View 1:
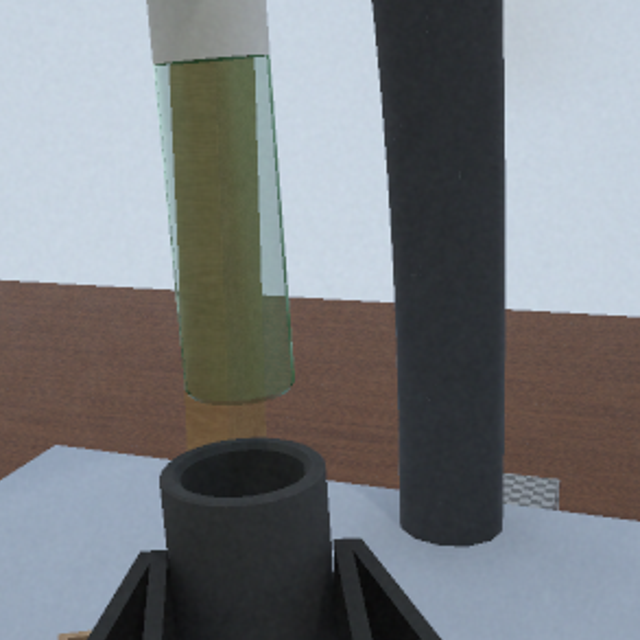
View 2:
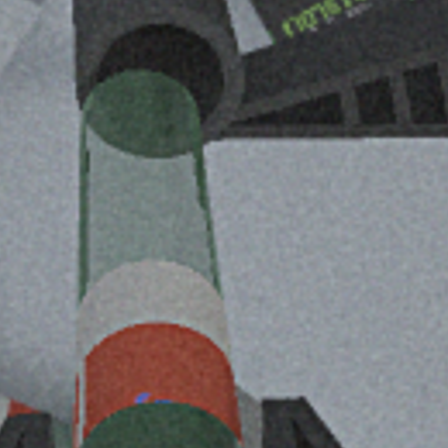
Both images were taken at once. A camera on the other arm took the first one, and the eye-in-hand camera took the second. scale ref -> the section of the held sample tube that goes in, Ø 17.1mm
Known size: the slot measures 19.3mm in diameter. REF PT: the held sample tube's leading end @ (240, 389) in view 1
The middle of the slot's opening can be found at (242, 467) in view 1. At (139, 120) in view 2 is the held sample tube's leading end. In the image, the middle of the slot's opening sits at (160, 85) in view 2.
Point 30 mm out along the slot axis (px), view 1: (224, 276)
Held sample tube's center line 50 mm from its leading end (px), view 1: (211, 59)
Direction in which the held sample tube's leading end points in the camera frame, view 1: [0.09, 0.98, 0.18]
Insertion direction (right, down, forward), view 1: [0.09, 0.97, 0.21]
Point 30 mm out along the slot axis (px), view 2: (174, 185)
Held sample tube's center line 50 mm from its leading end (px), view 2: (151, 324)
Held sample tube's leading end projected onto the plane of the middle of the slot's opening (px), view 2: (135, 85)
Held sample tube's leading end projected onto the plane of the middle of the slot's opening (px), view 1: (246, 458)
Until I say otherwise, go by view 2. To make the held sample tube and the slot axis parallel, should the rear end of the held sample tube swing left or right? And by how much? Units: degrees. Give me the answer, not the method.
Right, 1 degree
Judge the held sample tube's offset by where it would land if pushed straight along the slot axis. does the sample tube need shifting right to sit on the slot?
yes
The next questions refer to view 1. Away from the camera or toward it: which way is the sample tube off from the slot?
away
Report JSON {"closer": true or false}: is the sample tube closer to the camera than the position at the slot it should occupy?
{"closer": false}
